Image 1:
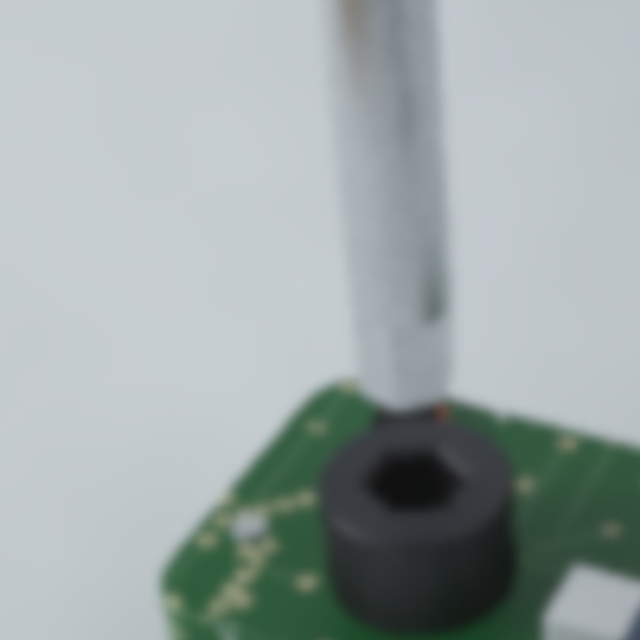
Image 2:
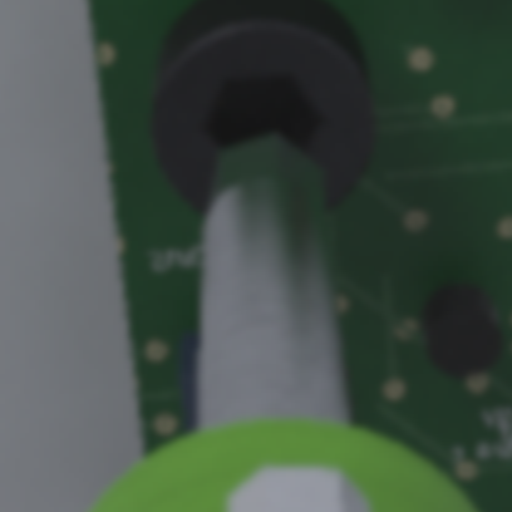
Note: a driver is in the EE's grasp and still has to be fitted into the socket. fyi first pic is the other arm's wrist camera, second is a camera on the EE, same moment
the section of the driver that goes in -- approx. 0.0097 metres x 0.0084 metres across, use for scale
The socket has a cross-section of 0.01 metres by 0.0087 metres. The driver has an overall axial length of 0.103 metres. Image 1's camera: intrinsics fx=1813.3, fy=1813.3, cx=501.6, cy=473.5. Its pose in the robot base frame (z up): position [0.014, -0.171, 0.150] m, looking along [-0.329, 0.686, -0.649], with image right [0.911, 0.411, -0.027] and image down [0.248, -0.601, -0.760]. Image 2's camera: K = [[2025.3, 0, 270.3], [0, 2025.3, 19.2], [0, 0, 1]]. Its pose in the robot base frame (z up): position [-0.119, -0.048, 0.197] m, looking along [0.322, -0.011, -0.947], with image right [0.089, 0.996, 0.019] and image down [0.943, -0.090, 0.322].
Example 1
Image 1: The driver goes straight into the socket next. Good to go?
No. Twist the driver 14° clockwise, as seen from its rear end. Then slide it straight in.
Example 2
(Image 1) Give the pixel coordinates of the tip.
[408, 384]
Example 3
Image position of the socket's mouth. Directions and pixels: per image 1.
[416, 478]
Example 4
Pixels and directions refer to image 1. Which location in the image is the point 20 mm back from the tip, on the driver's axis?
[394, 205]
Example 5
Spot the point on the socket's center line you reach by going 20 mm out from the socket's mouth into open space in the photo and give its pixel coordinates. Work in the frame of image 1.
[403, 314]
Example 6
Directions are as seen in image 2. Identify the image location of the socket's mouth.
[263, 130]
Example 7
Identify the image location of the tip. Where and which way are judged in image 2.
[265, 183]
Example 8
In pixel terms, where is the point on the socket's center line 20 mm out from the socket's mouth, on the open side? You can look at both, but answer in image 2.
[267, 225]
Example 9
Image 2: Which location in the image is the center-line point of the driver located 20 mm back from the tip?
[269, 293]
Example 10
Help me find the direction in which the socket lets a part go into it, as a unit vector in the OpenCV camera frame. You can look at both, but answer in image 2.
[-0.02, -0.32, 0.95]
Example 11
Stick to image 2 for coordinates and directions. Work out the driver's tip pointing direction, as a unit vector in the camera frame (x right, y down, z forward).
[-0.02, -0.32, 0.95]
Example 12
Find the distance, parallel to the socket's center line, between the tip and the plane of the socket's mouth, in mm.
11.8 mm
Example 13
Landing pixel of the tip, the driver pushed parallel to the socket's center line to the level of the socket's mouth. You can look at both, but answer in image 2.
[262, 129]
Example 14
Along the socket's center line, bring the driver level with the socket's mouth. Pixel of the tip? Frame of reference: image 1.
[415, 478]
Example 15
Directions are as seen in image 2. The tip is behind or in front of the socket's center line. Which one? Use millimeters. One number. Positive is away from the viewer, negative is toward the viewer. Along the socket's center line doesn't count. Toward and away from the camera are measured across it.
0.0
